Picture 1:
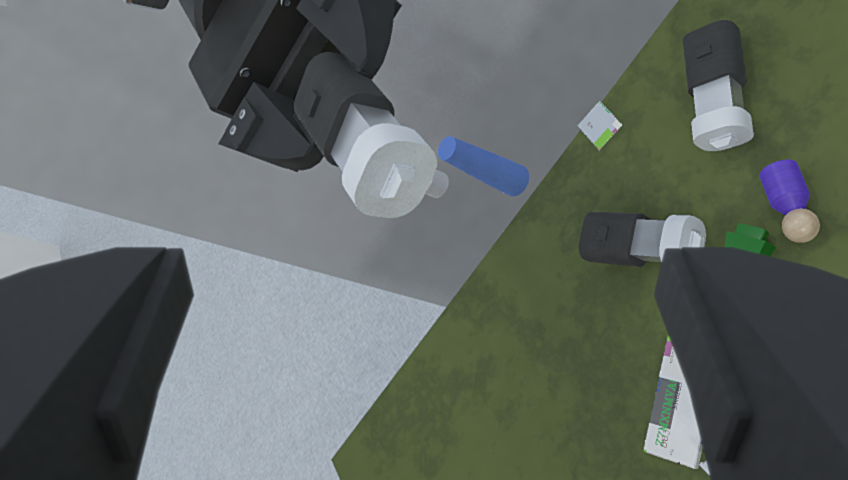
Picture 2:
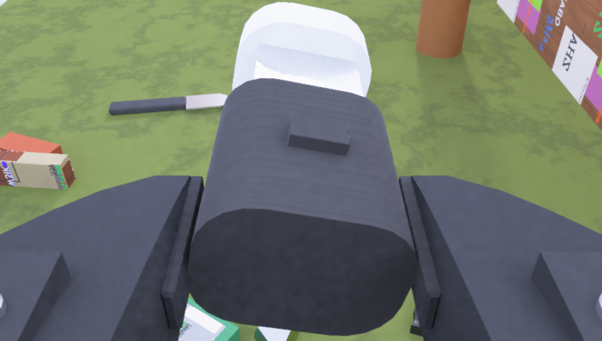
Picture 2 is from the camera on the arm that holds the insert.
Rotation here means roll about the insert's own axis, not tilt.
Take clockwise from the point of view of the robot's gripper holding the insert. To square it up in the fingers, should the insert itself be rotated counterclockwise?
Yes
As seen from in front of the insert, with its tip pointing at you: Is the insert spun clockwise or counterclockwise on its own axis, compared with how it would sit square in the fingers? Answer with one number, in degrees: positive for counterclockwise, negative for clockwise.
+12
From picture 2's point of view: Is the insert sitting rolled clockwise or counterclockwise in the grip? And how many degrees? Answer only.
Clockwise, 12°
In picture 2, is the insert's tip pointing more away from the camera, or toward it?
Away
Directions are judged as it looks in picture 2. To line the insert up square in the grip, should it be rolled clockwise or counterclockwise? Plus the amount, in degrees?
Counterclockwise, 12°
